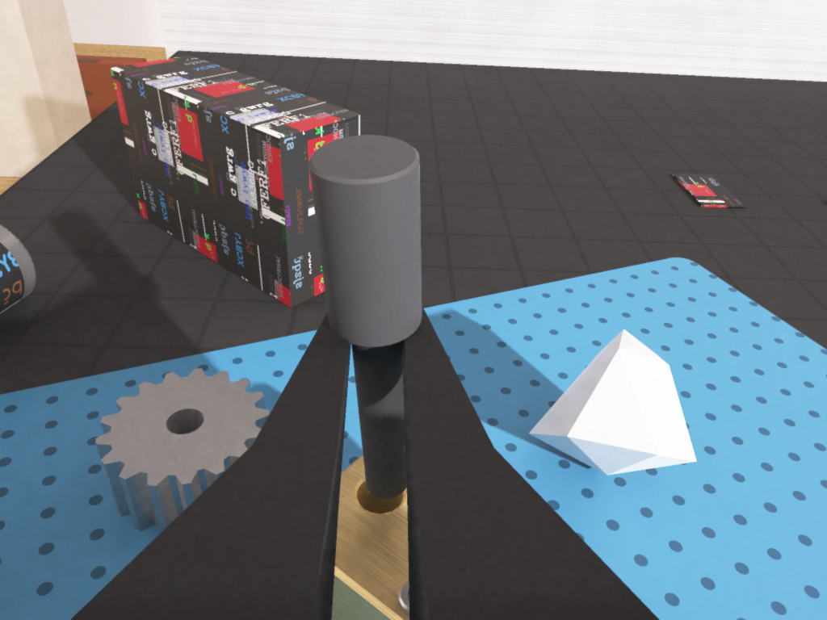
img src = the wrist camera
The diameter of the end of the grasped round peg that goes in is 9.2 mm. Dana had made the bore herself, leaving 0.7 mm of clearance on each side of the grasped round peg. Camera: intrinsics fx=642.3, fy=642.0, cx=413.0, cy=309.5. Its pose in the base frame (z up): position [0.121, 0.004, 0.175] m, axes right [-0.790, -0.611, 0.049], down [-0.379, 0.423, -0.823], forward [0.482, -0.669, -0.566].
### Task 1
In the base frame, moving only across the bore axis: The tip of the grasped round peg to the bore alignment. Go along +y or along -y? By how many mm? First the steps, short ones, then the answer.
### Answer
Move right ≈ -1.4 mm, along [-0.78, -0.62, 0.00]
Move to the far side ≈ 3.2 mm, along [0.62, -0.78, 0.00]
y: -1.4 × -0.62 + 3.2 × -0.78 = -1.6 mm
Answer: -y, 1.6 mm
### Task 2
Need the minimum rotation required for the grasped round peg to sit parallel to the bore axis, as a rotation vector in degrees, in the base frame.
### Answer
[5, -1, 0]
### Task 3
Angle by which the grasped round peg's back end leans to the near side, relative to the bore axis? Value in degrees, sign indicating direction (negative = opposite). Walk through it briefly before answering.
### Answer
If it were straight, the grasped round peg would be seen about 41° from end-on
It's seen about 37° from end-on
Its back end leans 41 - 37 = 4° to the near side, so its tip points to the far side
Answer: 4
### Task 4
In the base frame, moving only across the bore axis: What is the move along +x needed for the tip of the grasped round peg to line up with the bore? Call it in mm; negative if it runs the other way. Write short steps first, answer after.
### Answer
Move right ≈ -1.4 mm, along [-0.78, -0.62, 0.00]
Move to the far side ≈ 3.2 mm, along [0.62, -0.78, 0.00]
x: -1.4 × -0.78 + 3.2 × 0.62 = 3.1 mm
Answer: 3.1
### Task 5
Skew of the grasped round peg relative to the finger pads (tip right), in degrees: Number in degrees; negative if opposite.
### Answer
4
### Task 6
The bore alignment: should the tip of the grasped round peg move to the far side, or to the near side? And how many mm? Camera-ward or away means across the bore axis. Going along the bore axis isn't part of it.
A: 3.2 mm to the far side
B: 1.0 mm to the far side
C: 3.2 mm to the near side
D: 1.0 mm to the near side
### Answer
A
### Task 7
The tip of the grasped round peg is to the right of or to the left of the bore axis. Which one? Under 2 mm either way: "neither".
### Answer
neither
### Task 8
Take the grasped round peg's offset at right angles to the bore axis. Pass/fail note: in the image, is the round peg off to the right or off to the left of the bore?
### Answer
Off to the right
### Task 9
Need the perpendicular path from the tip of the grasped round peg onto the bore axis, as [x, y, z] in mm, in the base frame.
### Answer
[3.1, -1.7, 0.0]
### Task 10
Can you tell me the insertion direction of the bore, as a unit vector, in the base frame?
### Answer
[0.00, 0.00, -1.00]
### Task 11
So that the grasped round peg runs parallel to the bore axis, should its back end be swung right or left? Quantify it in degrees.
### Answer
right, 4°
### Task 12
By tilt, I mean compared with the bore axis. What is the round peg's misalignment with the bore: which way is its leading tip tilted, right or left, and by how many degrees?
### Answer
Right, 4 degrees
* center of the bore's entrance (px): (380, 492)
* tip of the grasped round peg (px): (387, 480)
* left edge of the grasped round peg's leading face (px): (365, 481)
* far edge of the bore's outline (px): (380, 474)
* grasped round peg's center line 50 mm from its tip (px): (373, 294)
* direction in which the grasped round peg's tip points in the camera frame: [0.02, 0.79, 0.61]
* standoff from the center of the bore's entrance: 7.8 mm
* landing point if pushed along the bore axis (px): (386, 504)
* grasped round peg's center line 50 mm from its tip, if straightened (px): (394, 285)
